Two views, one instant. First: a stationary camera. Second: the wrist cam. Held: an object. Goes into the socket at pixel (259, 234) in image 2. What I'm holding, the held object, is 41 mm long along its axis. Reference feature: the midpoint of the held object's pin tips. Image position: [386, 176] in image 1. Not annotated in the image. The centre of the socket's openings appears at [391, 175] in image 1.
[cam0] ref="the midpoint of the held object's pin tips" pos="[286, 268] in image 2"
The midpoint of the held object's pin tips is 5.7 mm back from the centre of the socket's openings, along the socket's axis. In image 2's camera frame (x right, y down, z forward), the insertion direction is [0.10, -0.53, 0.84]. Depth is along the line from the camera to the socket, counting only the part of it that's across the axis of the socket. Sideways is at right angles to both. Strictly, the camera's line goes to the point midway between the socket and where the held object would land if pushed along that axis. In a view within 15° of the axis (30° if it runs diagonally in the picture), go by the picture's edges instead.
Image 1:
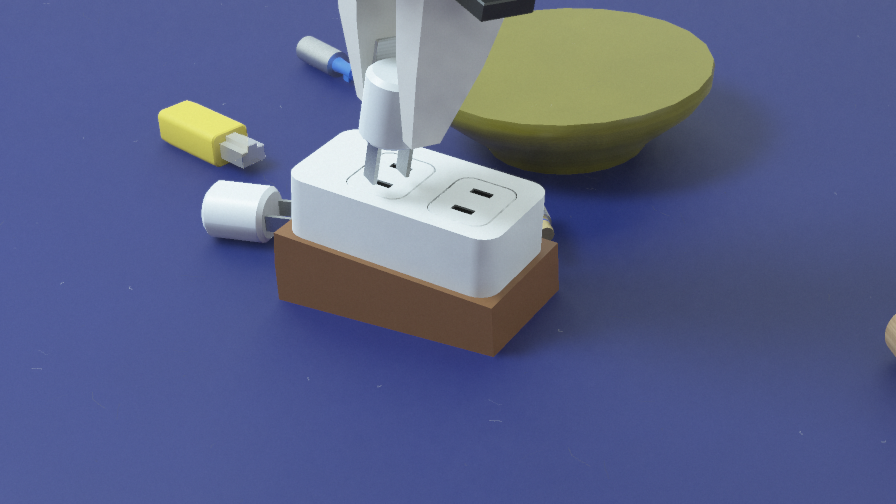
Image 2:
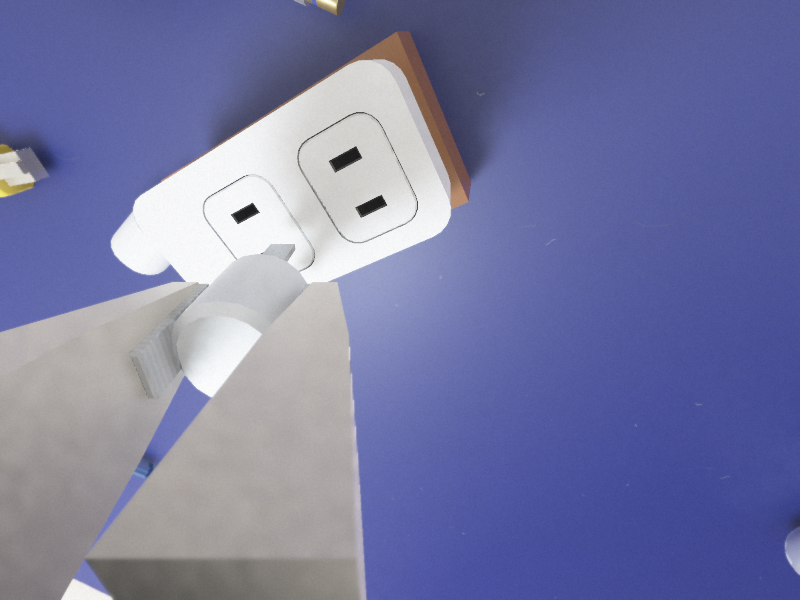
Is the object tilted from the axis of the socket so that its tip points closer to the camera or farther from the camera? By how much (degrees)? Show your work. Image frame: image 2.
If it were straight, the object would be seen about 35° from end-on
It's seen about 29° from end-on
Its back end leans 35 - 29 = 6° closer to the camera, so its tip points farther from the camera
Final answer: 6 deg farther
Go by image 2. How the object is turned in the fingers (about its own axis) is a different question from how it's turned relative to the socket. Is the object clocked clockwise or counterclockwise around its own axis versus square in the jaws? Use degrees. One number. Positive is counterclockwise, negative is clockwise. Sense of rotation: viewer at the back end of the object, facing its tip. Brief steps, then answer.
Across its tip, its midline runs from [275, 268] to [298, 268]
Square in the fingers, that would run from [275, 268] to [298, 268]
So it's rolled about 0°
Final answer: 0
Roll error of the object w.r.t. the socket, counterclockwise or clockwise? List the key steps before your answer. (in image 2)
Across its tip, its midline runs from [275, 268] to [298, 268]
Matched to the socket, that would run from [277, 273] to [296, 263]
So it's rolled about 27° clockwise
Final answer: Clockwise
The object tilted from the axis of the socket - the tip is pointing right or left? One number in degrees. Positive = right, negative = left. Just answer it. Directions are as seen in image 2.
-2
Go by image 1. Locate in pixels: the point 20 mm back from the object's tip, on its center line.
[393, 125]
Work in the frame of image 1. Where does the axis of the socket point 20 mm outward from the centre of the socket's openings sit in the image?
[392, 123]
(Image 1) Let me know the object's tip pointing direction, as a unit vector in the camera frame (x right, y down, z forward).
[-0.14, 0.81, 0.57]
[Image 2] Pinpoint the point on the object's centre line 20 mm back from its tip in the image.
[263, 305]
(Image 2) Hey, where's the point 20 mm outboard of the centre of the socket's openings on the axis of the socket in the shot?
[224, 267]
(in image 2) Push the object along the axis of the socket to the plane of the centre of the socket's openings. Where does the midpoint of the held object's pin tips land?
[293, 259]
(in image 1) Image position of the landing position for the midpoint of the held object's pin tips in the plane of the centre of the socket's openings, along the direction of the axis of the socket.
[386, 191]
